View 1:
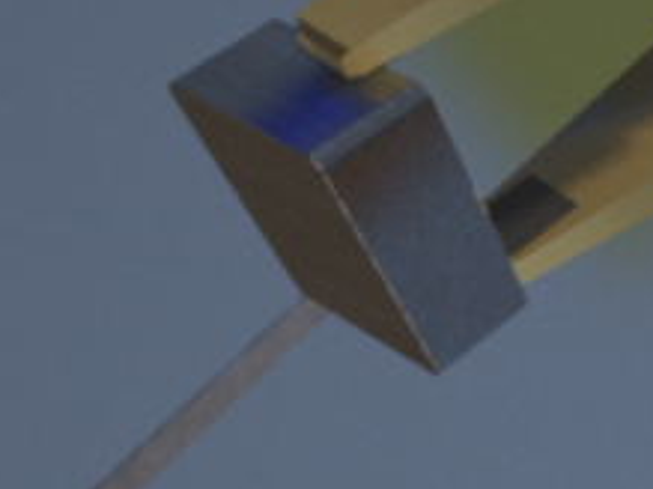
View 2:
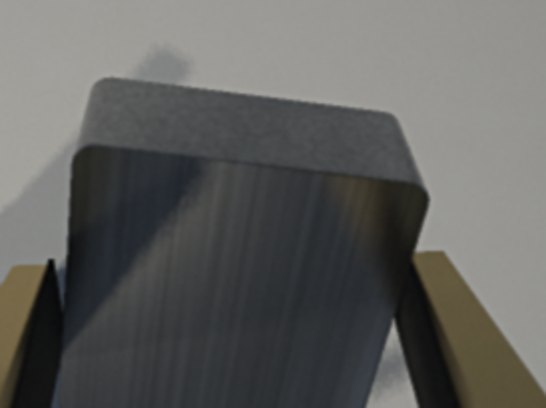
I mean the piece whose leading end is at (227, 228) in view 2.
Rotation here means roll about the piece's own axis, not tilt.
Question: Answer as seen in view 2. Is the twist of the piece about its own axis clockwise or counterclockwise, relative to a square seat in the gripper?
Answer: Clockwise

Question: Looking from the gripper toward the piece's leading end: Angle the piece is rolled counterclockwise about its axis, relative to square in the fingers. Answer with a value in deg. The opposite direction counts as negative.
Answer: -10

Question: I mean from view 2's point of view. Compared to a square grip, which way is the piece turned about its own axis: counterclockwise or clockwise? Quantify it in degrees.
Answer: 10° clockwise
